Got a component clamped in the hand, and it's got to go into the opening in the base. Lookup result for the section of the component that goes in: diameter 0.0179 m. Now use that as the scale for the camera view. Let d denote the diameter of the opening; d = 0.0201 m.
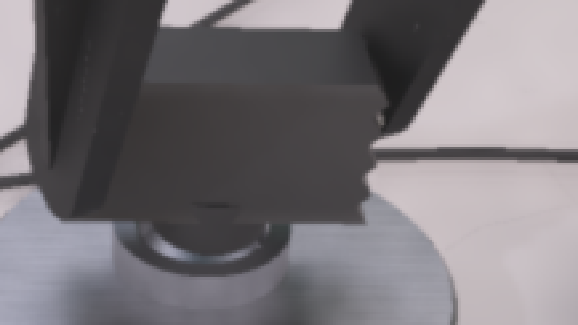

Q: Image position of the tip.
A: [207, 223]
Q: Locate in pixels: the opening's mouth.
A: [202, 222]
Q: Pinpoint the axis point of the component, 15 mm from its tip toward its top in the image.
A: [214, 139]
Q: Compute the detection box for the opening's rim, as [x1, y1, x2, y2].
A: [138, 186, 266, 261]
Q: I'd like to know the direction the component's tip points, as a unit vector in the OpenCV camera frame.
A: [-0.06, 0.71, 0.71]
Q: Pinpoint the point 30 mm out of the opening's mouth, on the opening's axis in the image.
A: [213, 47]
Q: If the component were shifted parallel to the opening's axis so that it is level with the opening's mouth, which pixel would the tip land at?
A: [207, 224]
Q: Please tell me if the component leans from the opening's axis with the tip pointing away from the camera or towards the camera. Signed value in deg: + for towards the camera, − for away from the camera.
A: 0
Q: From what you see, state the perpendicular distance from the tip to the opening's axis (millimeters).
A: 1
